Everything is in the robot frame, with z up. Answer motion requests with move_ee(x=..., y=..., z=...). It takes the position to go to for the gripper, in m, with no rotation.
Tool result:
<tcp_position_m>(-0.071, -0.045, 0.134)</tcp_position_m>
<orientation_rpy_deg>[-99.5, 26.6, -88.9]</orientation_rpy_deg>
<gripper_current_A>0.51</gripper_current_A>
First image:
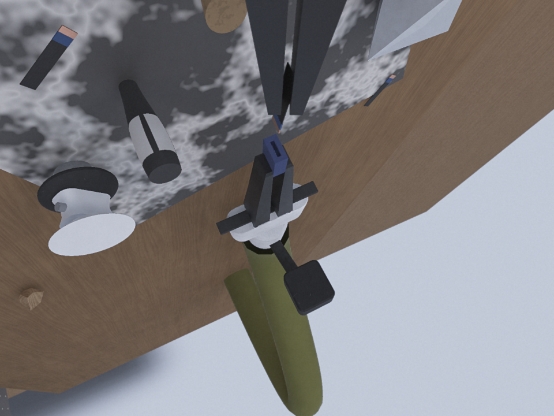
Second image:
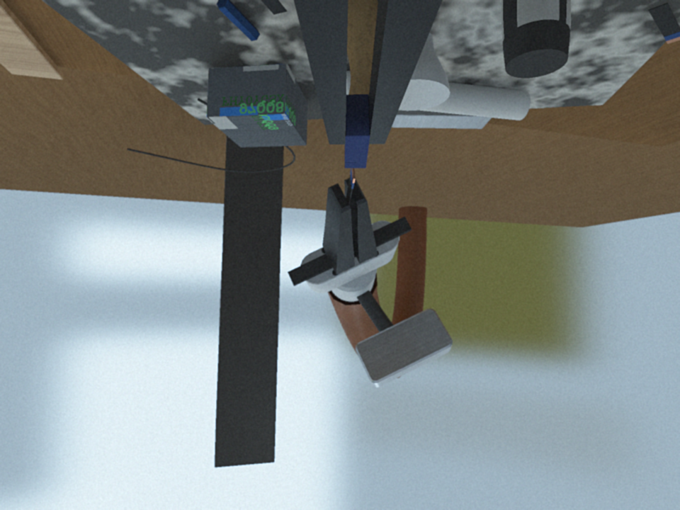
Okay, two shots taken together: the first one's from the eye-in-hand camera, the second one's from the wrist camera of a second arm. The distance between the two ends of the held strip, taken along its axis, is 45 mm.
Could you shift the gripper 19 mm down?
move_ee(x=-0.071, y=-0.045, z=0.115)
